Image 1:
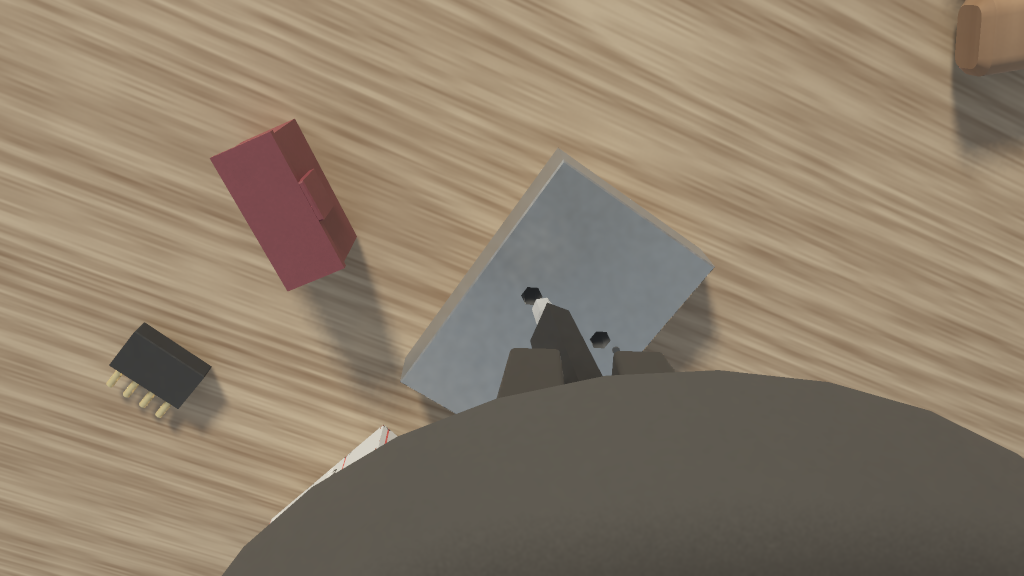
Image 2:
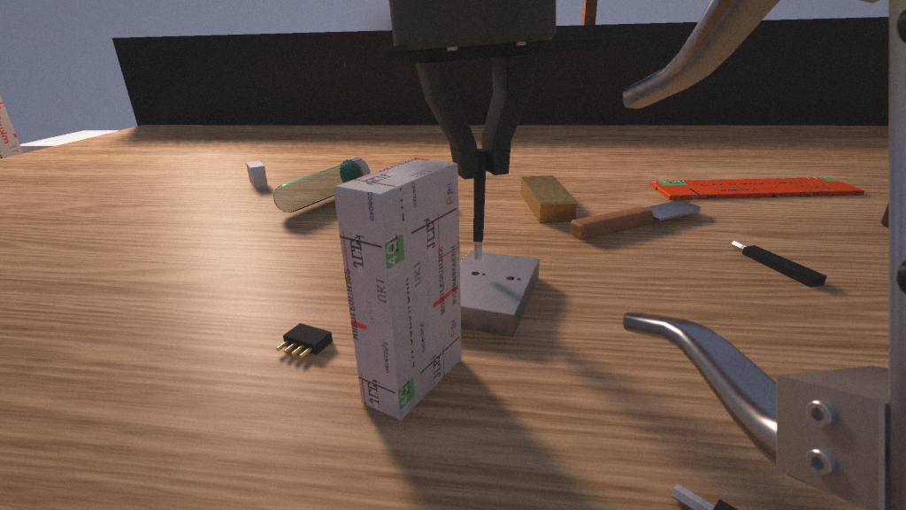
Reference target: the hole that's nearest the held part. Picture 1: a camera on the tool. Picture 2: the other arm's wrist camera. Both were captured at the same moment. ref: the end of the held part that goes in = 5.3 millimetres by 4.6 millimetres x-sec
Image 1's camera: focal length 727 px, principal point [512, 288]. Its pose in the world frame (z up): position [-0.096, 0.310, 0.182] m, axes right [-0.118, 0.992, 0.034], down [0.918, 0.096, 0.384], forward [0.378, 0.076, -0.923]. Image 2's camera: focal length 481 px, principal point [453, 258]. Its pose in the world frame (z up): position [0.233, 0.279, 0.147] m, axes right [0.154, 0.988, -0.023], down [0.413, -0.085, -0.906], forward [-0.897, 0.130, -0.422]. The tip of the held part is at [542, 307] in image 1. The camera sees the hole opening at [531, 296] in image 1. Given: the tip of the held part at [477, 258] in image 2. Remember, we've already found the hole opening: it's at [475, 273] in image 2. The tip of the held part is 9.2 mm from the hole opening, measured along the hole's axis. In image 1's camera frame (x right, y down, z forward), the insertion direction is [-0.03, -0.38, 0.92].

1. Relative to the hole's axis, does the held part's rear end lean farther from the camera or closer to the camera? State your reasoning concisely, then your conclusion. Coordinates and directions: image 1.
If it were straight, the held part would be seen about 24° from end-on
It's seen about 21° from end-on
Its rear end leans 24 - 21 = 3° closer to the camera, so its tip points farther from the camera
=> Closer

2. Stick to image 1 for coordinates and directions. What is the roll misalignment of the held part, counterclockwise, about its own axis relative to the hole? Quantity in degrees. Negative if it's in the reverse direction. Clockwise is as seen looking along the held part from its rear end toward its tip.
13

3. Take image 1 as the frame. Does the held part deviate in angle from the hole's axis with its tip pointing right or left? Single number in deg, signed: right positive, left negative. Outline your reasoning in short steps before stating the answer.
Tip at [542, 307]
30 mm back along its center line: [561, 357]
If it were straight, that would be at [553, 367]
The difference has a component of 9.2 px right
At about 4.98 px/mm, that's 9.2 / 4.98 = 1.8 mm
Its rear end leans asin(1.8 / 30) = 3° that way, so its tip points left
=> -3

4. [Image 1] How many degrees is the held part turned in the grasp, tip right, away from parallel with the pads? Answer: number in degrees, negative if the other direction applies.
-5

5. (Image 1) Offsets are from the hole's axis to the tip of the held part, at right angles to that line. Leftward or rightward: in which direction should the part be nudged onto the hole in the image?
Leftward
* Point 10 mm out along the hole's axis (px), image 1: [534, 312]
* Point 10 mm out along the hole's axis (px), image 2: [475, 258]
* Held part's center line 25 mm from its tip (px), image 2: [478, 218]
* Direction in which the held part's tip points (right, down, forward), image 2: [-0.01, 0.94, 0.34]
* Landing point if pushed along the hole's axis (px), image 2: [478, 272]
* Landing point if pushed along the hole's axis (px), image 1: [539, 292]

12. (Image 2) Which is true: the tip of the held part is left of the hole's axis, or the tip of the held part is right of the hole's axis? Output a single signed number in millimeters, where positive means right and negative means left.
1.6
